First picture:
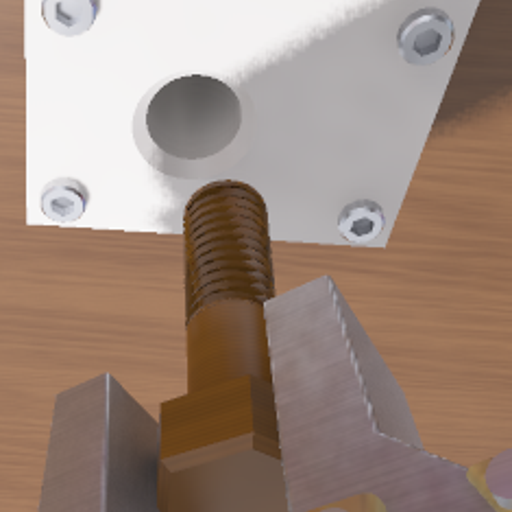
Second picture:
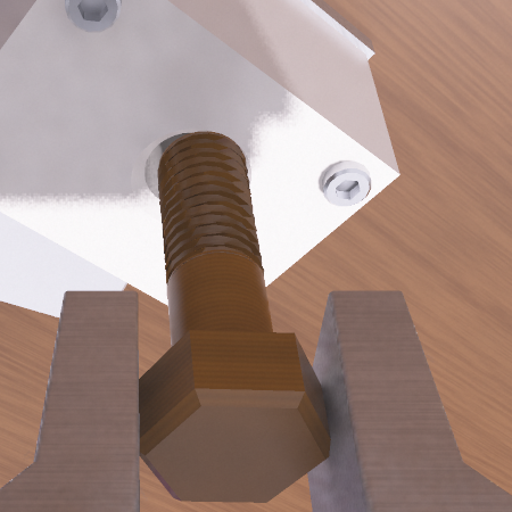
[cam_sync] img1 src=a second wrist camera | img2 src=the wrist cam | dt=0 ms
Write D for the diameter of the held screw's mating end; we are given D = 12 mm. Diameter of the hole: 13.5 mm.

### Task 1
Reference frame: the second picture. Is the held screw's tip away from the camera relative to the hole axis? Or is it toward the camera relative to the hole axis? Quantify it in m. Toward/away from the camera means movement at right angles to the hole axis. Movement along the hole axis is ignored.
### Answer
toward, 0.009 m
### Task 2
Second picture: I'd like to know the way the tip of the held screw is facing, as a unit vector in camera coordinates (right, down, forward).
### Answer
[-0.03, -0.78, 0.62]
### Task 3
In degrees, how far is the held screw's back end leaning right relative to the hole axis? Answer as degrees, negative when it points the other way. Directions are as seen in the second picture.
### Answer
1
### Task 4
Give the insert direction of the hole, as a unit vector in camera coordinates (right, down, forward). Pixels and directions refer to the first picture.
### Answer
[0.00, -0.80, 0.59]
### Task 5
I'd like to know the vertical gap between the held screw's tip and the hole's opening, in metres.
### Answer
0.009 m
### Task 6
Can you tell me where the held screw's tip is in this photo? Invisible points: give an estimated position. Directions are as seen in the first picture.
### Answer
(225, 211)
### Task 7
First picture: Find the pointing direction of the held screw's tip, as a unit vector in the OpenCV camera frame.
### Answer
[0.02, -0.81, 0.59]
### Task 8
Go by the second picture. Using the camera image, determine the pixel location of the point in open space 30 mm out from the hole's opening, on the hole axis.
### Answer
(202, 329)
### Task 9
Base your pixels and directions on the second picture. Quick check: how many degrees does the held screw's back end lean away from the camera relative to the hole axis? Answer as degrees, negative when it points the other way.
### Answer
0
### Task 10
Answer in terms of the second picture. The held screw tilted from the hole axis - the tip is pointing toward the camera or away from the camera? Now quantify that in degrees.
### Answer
0°
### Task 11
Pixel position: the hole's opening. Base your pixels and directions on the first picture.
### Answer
(194, 127)
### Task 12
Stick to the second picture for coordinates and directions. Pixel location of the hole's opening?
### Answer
(191, 180)
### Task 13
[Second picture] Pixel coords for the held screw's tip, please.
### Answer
(201, 166)
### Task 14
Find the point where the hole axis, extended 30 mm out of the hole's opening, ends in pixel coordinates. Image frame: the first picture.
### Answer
(203, 276)
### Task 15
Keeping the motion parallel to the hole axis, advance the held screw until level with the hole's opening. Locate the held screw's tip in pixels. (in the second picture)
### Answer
(198, 127)
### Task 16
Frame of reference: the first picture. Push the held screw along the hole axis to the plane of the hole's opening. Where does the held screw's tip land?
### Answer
(221, 173)
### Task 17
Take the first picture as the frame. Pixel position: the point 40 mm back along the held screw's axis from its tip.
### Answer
(238, 439)
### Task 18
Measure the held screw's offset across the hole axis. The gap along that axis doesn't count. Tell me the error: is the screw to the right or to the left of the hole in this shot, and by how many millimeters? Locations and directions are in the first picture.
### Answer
To the right, 3 millimeters
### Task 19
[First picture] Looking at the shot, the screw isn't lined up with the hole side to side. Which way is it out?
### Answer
Right
